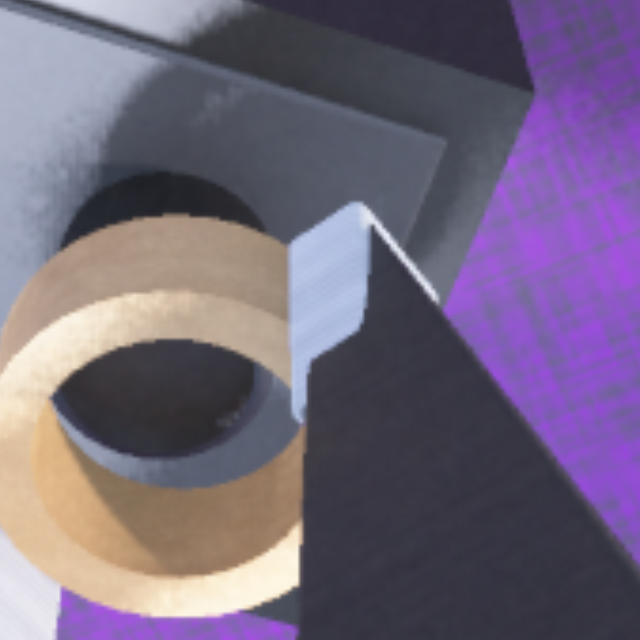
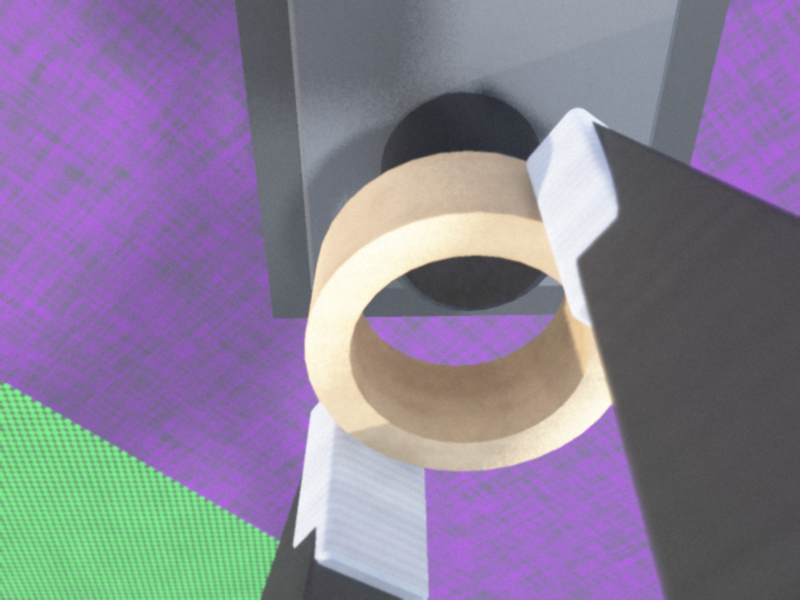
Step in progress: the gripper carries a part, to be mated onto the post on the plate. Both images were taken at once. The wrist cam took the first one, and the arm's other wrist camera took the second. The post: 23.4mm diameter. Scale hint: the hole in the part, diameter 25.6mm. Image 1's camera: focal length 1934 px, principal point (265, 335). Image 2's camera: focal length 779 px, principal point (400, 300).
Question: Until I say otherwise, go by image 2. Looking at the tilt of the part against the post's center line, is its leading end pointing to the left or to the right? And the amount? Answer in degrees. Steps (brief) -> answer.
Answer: Leading end at (460, 284)
10 mm back along its center line: (466, 334)
If it were straight, that would be at (468, 336)
The difference has a component of 1.8 px to the left
At about 9.07 px/mm, that's 1.8 / 9.07 = 0.2 mm
Its tail end leans asin(0.2 / 10) = 1° that way, so its leading end points to the right
Answer: 1° right

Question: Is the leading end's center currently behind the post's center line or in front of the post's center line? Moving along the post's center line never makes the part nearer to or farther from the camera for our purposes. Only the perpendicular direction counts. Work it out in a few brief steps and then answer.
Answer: Image 2: leading end at (460, 284), post at (475, 245)
Image 1: leading end at (181, 378), post at (155, 369)
Let g be the gap along the axis, d the offset away from image 2's camera, and s the offset to the right in image 2
s ≈ -2.6 mm
In image 2 it looks 4.2 mm out along the axis: 0.54 g + 0.84 d + 0.02 s = 4.2
In image 1 it looks 0.5 mm out along the axis: 0.51 g - 0.86 d + 0.01 s = 0.5
Solving: g = 4.6 mm, d = 2.1 mm
Answer: Behind

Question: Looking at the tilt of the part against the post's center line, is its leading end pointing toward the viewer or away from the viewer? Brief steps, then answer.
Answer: Leading end at (460, 284)
10 mm back along its center line: (466, 334)
If it were straight, that would be at (468, 336)
The difference has a component of 1.9 px toward the viewer
At about 7.01 px/mm, that's 1.9 / 7.01 = 0.3 mm
Its tail end leans asin(0.3 / 10) = 2° that way, so its leading end points away from the viewer
Answer: Away

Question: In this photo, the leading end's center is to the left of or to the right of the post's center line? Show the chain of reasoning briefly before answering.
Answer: Leading end at (460, 284), post at (475, 245)
Gap along the axis ≈ 4.7 mm
Pushed straight on, it lands at (457, 262)
Its miss has a component of 20.8 px to the left
Scale that way ≈ 8.04 px/mm
Offset = 20.8 / 8.04 = 2.6 mm
Answer: Left

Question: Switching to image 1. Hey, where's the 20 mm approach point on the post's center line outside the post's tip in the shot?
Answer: (140, 483)

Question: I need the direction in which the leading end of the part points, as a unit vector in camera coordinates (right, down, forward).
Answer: [0.00, -0.51, 0.86]

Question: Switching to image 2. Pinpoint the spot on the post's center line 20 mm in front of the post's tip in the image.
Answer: (495, 349)

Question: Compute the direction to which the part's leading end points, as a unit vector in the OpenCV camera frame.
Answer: [0.00, -0.57, 0.82]

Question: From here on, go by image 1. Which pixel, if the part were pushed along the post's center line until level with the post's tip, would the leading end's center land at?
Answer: (183, 353)

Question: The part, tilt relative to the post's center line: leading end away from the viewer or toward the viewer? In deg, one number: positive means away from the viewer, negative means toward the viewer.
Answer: -2

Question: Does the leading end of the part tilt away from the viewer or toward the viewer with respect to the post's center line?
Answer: Toward
